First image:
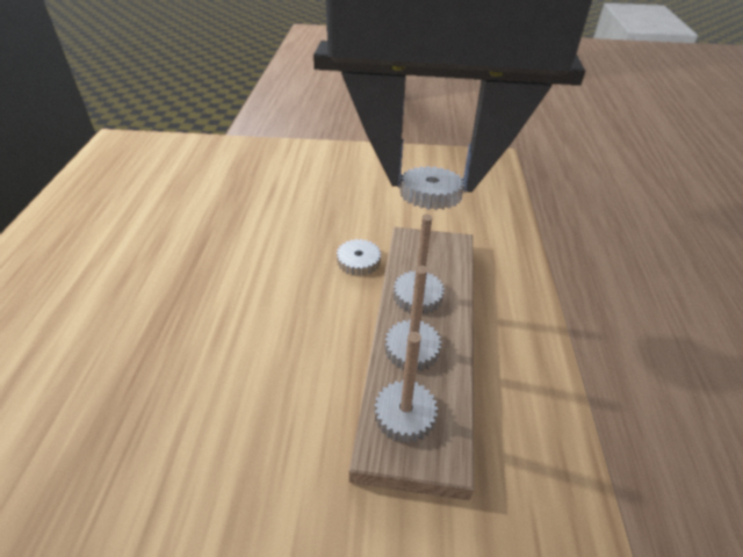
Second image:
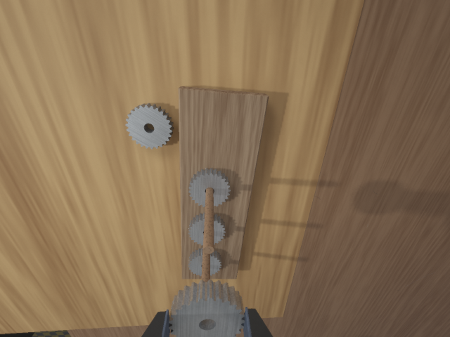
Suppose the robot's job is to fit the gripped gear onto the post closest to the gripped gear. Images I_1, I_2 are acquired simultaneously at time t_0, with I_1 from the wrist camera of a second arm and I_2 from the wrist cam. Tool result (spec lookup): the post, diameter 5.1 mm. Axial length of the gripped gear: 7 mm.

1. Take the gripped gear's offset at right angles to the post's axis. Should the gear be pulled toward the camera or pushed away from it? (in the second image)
pulled
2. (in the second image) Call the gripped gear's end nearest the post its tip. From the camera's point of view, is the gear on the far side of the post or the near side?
The far side
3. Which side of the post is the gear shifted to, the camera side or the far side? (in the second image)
The far side, 8.9 mm.
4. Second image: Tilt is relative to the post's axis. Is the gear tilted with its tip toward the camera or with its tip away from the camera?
It's tilted 6° with its tip away from the camera.
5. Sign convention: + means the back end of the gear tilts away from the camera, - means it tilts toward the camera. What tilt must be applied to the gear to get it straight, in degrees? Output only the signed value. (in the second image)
+6
